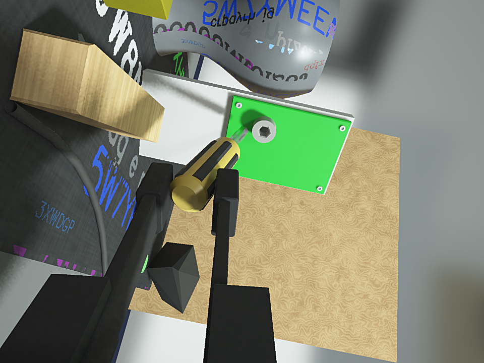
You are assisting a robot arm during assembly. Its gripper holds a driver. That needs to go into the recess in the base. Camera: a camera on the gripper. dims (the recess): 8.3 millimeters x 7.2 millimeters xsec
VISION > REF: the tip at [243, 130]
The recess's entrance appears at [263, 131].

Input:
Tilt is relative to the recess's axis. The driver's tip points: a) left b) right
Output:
b

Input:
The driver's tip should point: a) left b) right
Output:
a

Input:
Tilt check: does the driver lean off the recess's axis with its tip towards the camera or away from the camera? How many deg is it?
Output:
Away, 0.8°

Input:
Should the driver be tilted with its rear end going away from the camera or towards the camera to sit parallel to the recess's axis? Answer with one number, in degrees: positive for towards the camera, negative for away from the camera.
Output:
-0.8

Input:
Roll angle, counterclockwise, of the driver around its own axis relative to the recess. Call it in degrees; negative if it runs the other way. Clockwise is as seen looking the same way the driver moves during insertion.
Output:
5.6

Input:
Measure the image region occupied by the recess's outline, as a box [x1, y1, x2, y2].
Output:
[258, 126, 269, 136]

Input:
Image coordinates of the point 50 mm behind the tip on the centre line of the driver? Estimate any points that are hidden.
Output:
[221, 156]

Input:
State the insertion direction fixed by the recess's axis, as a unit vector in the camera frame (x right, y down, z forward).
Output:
[0.08, -0.49, 0.87]

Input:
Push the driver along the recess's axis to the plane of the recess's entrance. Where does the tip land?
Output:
[243, 129]

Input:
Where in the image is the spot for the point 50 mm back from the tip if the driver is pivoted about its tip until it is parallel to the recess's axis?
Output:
[237, 160]
